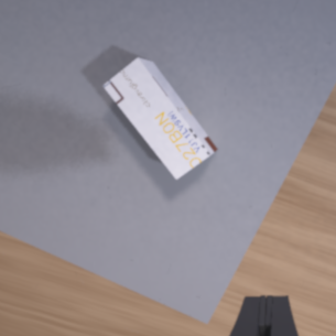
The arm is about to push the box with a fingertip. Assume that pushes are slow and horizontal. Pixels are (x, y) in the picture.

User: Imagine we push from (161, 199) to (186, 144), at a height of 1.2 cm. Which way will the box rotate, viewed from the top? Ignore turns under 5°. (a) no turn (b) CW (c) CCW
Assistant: c
